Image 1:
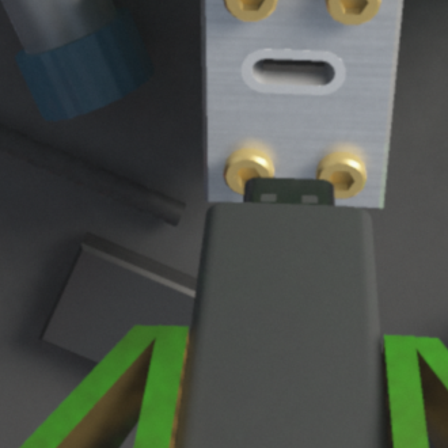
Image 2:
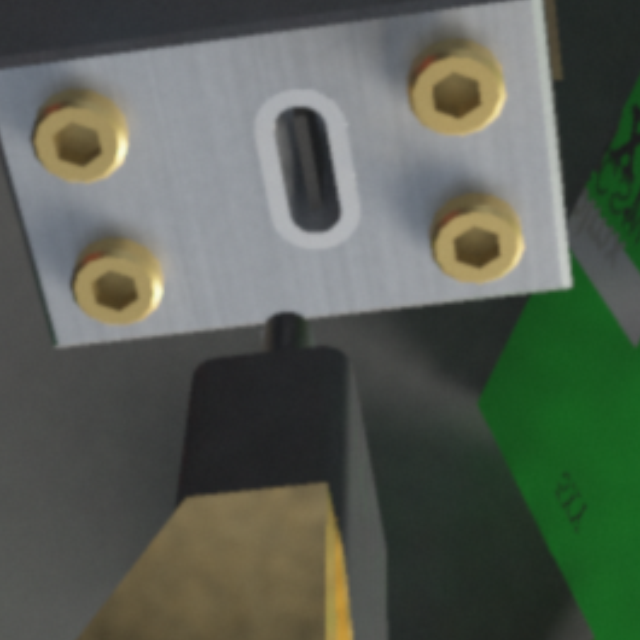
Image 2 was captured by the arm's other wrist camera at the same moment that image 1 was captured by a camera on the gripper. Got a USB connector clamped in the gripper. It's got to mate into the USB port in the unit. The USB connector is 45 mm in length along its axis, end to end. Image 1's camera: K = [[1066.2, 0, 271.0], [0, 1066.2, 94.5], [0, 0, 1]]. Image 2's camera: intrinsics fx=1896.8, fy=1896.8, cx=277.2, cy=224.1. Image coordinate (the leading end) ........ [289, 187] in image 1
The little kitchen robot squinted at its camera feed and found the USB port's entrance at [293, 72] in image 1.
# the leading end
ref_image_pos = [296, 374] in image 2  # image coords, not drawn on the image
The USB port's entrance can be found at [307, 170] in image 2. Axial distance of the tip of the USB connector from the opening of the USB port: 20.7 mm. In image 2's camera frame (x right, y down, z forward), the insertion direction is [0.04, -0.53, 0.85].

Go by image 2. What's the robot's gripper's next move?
It's lined up and straight, so push it straight in.
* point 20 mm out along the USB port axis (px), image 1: [289, 182]
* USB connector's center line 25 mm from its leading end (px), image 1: [283, 397]
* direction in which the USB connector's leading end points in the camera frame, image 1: [0.03, -0.53, 0.85]
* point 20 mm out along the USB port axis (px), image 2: [297, 365]
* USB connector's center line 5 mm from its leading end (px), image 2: [293, 435]
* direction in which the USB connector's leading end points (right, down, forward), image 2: [0.04, -0.53, 0.85]
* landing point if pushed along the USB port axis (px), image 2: [307, 170]
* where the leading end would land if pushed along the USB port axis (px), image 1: [293, 72]
